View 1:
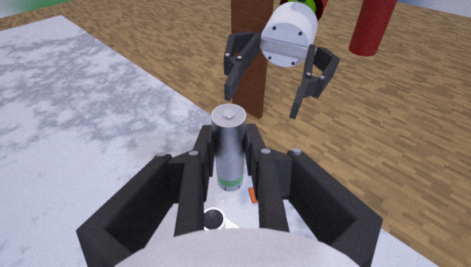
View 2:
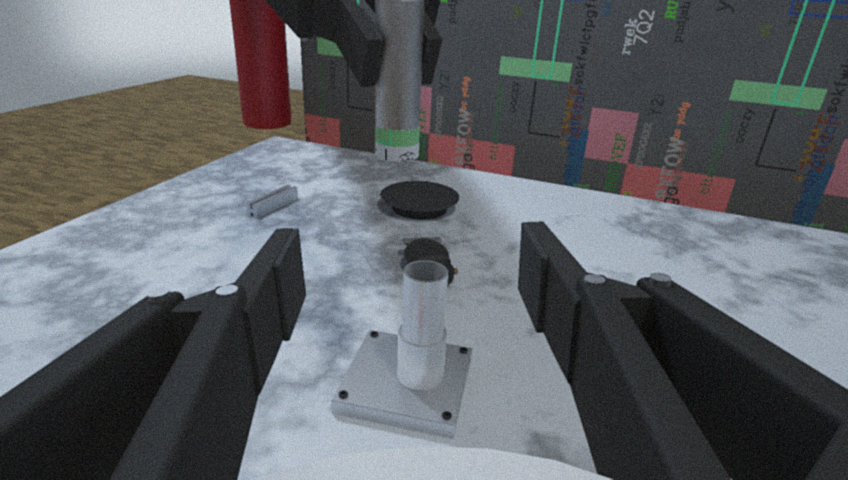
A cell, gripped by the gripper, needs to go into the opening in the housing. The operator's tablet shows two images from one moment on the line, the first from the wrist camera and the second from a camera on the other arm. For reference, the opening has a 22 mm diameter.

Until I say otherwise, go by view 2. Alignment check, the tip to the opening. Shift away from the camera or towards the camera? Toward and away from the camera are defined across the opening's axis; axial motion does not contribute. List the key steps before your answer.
View 2: tip at (397, 155), opening at (425, 271)
View 1: tip at (230, 180), opening at (212, 219)
Let g be the gap along the axis, d the offset away from view 2's camera, and s the offset to the right in view 2
s ≈ -17.5 mm
In view 2 it looks 55.7 mm out along the axis: 0.86 g + 0.51 d + 0.02 s = 55.7
In view 1 it looks 26.3 mm out along the axis: 0.43 g - 0.75 d + 0.5 s = 26.3
Solving: g = 69.3 mm, d = -7.0 mm
Answer: away
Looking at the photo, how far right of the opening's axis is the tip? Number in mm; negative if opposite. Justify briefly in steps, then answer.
Tip at (397, 155), opening at (425, 271)
Gap along the axis ≈ 68.9 mm
Pushed straight in, it lands at (394, 276)
Its miss has a component of 31.5 px left
Scale that way ≈ 1.81 px/mm
Offset = 31.5 / 1.81 = 17.4 mm
Answer: -17.4
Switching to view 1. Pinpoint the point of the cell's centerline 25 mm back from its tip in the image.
(229, 161)
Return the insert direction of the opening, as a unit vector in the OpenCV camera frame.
[0.00, 0.70, 0.71]
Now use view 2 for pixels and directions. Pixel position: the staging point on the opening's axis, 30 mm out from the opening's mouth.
(428, 222)
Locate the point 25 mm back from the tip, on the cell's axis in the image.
(397, 103)
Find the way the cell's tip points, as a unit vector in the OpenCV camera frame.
[-0.04, 0.89, 0.45]
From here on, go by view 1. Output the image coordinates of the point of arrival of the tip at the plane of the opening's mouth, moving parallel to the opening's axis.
(231, 219)
